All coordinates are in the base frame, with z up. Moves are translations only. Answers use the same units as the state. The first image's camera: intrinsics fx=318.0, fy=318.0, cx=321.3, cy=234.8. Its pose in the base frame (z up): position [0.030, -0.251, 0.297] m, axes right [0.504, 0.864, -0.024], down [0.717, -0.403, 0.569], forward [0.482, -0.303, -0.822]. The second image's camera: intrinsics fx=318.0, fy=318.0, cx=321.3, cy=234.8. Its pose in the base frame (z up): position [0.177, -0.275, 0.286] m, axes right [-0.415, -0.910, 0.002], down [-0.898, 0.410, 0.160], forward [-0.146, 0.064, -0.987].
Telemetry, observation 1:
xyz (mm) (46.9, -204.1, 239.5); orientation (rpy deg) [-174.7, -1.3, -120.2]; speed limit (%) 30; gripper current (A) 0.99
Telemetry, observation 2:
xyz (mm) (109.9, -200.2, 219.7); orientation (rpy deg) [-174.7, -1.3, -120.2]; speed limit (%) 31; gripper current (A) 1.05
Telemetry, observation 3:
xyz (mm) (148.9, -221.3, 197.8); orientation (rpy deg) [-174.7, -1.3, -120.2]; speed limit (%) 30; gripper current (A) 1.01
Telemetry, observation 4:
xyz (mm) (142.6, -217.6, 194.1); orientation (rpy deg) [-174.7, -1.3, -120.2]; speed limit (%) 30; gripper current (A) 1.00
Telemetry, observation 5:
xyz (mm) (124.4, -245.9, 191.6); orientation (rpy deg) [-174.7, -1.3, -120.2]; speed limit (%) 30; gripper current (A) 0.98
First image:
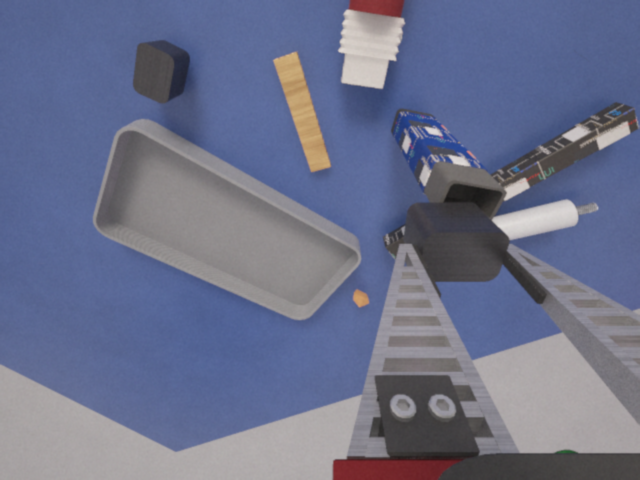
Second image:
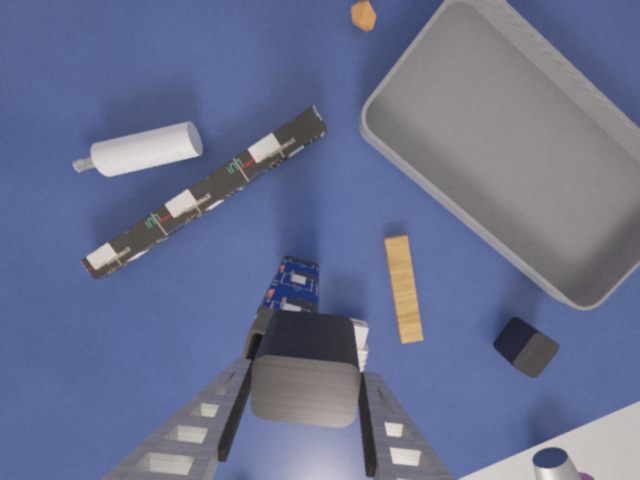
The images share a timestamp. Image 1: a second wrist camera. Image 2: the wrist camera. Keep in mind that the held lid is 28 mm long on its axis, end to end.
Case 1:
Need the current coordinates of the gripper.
(124.4, -245.9, 191.6)

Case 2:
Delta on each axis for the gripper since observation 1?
(77.5, -41.8, -47.9)

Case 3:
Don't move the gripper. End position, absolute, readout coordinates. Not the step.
(124.4, -245.9, 191.6)

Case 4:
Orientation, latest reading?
[-174.7, -1.3, -120.2]

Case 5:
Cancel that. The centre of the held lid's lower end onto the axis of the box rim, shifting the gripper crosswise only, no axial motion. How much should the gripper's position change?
(-2.8, 15.8, 0.0)
